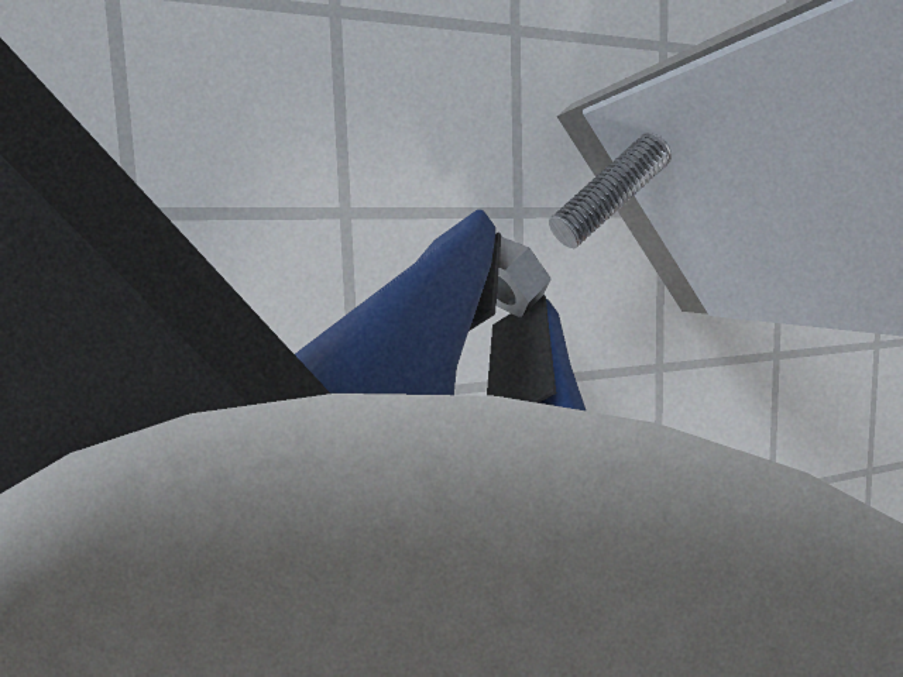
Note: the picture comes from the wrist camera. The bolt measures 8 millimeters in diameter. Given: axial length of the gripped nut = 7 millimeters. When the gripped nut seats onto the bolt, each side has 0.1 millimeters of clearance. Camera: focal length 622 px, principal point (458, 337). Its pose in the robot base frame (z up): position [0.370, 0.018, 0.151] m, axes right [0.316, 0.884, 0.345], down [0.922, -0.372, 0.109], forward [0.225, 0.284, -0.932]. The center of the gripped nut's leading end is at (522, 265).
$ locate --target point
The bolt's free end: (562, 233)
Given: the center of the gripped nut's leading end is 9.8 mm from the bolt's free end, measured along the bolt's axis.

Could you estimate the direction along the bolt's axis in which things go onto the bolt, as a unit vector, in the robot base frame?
[-0.34, 0.94, 0.00]
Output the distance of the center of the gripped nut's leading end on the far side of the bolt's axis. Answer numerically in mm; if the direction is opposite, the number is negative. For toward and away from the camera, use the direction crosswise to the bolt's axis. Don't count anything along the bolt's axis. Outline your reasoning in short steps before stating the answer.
Leading end at (522, 265), bolt at (562, 233)
Gap along the axis ≈ 9.8 mm
Pushed straight on, it lands at (557, 233)
Its miss has a component of 3.4 px to the far side
Scale that way ≈ 2.19 px/mm
Offset = 3.4 / 2.19 = 1.6 mm
Answer: 1.6
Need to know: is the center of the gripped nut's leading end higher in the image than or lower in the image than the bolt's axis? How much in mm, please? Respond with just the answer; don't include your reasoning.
Higher, 0.6 mm
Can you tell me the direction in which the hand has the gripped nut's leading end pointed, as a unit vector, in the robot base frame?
[-0.33, 0.93, -0.14]
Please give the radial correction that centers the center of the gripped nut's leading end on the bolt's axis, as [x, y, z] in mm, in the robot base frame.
[0.1, 0.1, 1.7]
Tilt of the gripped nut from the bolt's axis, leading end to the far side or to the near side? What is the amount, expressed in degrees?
Far side, 8 deg
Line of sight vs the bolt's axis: 66 deg
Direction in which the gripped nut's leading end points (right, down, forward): [0.67, -0.67, 0.32]
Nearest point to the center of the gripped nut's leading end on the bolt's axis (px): (526, 266)
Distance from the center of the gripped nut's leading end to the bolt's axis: 1.7 mm
